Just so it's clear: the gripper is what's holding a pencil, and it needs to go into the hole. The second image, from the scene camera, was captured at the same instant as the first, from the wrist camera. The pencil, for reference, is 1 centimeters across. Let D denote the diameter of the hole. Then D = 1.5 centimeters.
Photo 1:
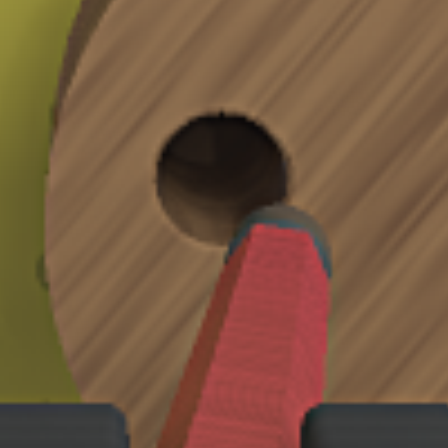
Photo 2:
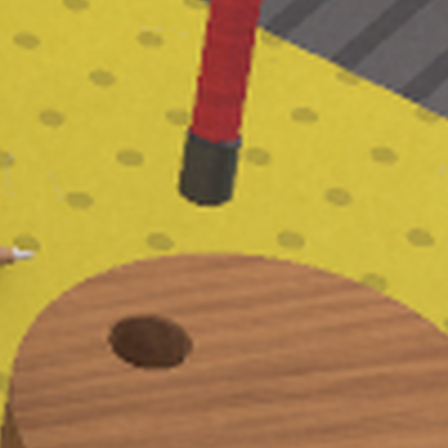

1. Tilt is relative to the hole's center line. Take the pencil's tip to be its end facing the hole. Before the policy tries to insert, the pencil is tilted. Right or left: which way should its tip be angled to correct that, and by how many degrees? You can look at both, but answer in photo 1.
Left, 6 degrees

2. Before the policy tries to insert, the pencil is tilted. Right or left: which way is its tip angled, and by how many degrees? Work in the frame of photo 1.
Right, 6 degrees

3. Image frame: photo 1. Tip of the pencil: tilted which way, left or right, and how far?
6° to the right

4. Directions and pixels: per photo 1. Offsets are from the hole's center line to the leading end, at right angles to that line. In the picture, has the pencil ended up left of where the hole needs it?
No

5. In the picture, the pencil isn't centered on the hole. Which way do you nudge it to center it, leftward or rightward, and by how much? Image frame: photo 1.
Leftward, 4.0 mm

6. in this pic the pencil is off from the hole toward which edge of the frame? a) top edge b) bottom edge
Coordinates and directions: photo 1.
a

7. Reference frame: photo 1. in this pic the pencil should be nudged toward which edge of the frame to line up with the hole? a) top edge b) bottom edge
b

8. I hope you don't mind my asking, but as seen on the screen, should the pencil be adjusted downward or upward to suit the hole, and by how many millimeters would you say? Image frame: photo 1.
Downward, 1.3 mm

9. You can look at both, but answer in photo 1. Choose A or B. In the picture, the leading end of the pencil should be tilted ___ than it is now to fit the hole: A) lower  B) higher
B

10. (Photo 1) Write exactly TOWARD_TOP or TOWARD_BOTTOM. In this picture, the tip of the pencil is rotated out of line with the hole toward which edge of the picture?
TOWARD_BOTTOM

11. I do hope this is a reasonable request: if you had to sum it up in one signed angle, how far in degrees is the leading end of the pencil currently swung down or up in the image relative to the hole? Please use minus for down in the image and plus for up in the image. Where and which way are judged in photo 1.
-8°
